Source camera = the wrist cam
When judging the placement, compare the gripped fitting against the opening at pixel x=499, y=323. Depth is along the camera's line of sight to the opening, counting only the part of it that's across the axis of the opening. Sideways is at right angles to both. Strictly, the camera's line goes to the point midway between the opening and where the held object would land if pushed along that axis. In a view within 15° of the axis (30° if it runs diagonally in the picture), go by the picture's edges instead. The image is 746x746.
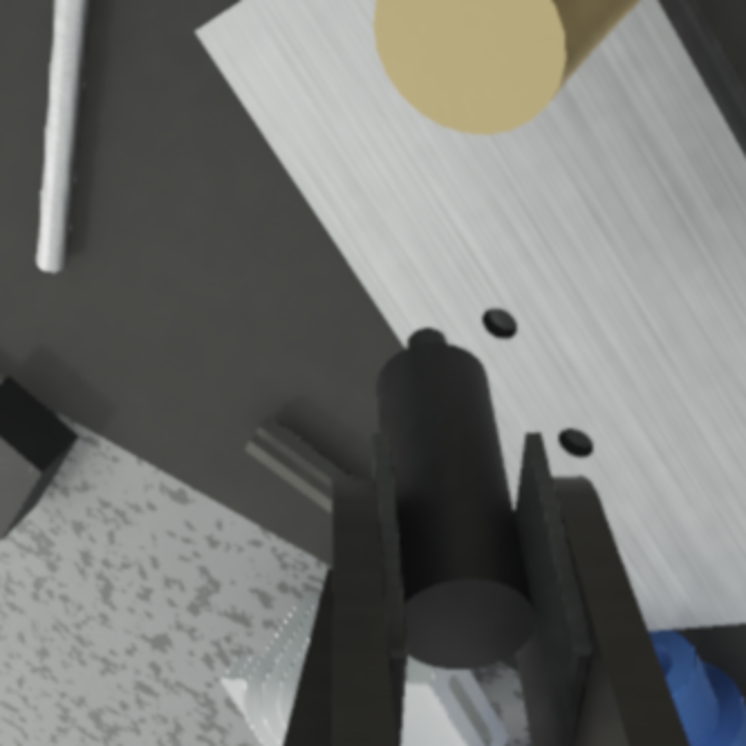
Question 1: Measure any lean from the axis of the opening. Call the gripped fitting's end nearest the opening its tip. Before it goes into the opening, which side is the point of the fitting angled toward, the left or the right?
It's angled toward the left.
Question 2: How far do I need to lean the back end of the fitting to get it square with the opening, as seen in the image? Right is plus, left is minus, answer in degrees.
-26°
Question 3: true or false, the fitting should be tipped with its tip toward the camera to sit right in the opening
true
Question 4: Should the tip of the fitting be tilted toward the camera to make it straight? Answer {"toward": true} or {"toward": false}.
{"toward": true}
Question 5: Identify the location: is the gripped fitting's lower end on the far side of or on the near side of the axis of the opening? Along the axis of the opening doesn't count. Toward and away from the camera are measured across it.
Near side
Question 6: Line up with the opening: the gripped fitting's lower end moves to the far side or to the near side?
Far side
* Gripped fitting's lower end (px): (426, 342)
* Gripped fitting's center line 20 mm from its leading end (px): (442, 460)
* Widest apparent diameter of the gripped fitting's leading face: 41 px
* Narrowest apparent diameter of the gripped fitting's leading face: 32 px
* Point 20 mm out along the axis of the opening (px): (446, 405)
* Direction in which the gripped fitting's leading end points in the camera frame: [-0.03, -0.55, 0.83]
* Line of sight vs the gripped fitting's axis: 40 degrees
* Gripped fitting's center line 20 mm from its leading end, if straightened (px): (352, 446)
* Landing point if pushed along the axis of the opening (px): (509, 227)
